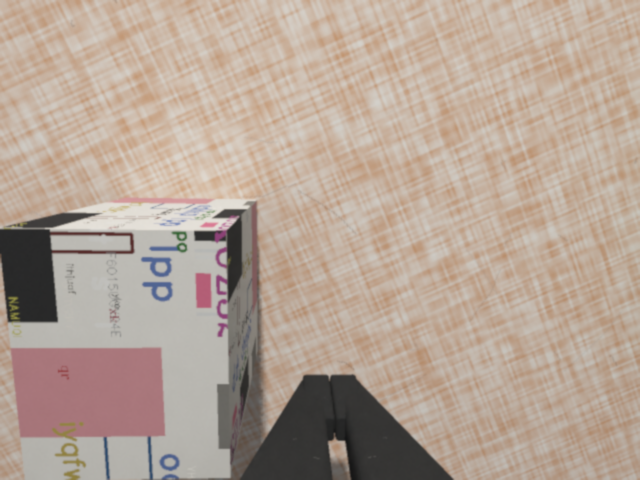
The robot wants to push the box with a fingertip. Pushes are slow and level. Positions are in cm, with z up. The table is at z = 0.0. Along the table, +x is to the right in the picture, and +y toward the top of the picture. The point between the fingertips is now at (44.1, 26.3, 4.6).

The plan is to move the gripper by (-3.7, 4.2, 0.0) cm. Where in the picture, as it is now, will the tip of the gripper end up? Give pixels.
(204, 255)

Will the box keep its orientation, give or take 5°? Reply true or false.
false

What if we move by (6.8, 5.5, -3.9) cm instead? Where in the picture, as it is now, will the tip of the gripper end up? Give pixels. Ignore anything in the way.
(500, 197)

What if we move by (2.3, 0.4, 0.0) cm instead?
(403, 371)

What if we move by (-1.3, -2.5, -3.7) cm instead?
(291, 396)

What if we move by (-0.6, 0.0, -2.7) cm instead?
(308, 349)

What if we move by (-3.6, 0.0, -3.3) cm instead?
(229, 343)

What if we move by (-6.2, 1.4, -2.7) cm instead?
(151, 316)

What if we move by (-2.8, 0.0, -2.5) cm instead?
(248, 352)

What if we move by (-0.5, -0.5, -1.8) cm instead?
(310, 372)
